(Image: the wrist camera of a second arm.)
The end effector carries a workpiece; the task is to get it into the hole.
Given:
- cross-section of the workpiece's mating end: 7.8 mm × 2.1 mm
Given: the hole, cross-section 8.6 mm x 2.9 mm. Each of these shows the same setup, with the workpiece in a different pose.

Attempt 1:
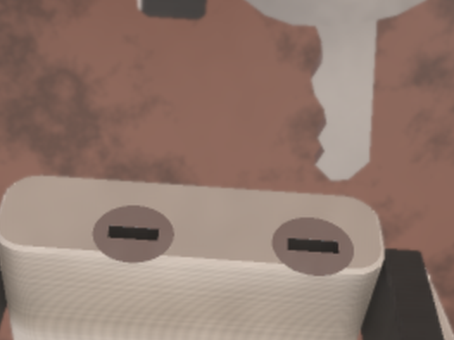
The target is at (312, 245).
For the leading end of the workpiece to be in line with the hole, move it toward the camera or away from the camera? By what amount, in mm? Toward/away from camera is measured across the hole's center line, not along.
away, 6.7 mm
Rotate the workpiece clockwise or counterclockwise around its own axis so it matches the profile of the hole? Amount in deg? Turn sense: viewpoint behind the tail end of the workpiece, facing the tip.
0.0 degrees
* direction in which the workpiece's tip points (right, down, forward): [0.14, 0.69, 0.71]

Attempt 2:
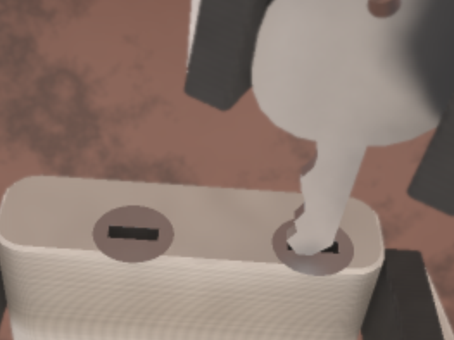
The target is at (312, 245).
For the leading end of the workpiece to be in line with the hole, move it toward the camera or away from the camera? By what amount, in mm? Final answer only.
away, 3.1 mm
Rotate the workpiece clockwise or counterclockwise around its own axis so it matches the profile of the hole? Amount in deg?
counterclockwise, 0.5 degrees
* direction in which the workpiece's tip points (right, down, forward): [-0.07, 0.63, 0.77]

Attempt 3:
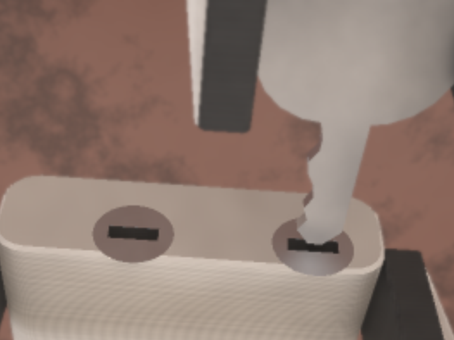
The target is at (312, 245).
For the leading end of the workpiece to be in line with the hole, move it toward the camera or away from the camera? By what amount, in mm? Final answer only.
0.0 mm
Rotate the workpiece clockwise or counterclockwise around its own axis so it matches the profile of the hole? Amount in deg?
0.0 degrees
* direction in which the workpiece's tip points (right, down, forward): [-0.03, 0.69, 0.73]

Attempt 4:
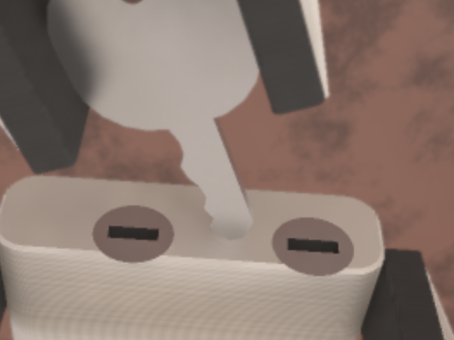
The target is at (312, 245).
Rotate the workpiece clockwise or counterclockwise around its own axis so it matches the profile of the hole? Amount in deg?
counterclockwise, 3.8 degrees
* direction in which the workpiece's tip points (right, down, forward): [0.34, 0.67, 0.66]

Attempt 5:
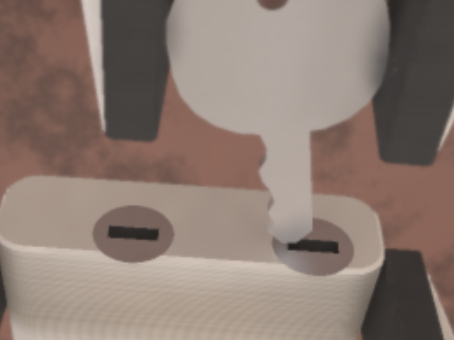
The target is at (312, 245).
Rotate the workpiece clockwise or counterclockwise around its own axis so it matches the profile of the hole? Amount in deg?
counterclockwise, 1.8 degrees
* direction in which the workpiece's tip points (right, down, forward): [0.16, 0.62, 0.77]

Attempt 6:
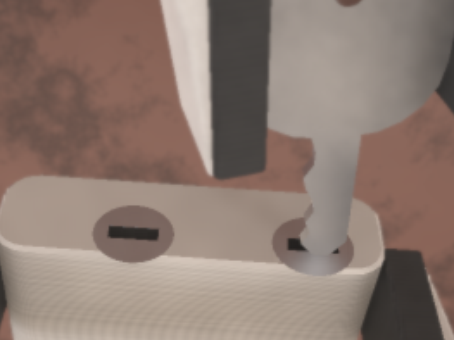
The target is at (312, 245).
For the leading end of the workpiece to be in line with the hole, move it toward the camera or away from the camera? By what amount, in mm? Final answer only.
away, 1.1 mm
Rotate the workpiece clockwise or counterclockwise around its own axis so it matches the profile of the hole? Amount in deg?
clockwise, 4.4 degrees
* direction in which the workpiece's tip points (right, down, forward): [0.06, 0.69, 0.72]

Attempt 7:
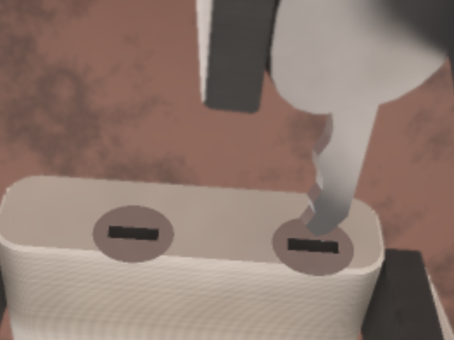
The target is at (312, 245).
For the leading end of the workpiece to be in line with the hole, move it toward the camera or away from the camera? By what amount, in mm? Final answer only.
away, 3.0 mm
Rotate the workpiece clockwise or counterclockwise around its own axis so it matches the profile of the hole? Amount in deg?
clockwise, 22.1 degrees
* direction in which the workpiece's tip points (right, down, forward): [-0.03, 0.67, 0.74]

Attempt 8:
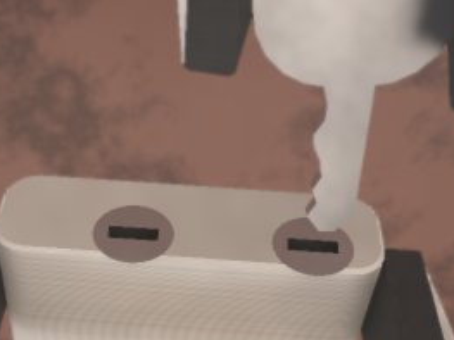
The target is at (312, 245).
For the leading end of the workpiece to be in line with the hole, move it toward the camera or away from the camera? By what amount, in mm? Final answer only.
away, 2.6 mm
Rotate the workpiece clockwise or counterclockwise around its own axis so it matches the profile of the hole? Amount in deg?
clockwise, 4.4 degrees
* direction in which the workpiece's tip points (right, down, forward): [0.00, 0.80, 0.60]
